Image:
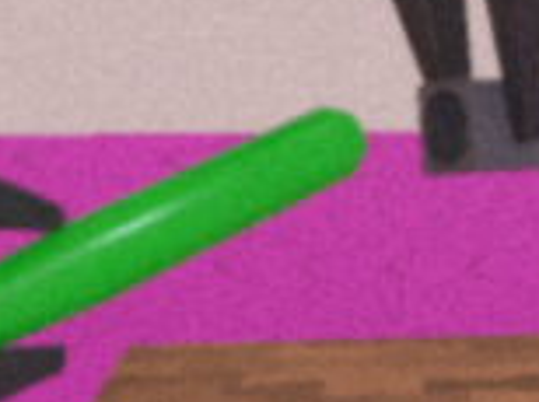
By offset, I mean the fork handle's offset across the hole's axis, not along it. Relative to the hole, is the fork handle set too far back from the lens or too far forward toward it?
Too far forward toward the lens, 2.2 mm.
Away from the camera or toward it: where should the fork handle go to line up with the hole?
Away from it
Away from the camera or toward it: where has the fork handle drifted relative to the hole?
Toward it
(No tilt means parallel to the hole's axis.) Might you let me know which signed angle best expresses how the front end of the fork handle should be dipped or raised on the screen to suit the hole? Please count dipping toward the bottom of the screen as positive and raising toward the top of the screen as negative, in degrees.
+21°
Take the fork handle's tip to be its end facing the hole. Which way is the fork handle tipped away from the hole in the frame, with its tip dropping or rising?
rising
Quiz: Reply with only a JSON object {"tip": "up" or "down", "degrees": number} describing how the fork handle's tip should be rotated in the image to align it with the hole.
{"tip": "down", "degrees": 21}
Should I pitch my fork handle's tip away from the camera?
Yes.
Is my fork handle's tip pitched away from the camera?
No.
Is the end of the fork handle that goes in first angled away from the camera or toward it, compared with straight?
toward
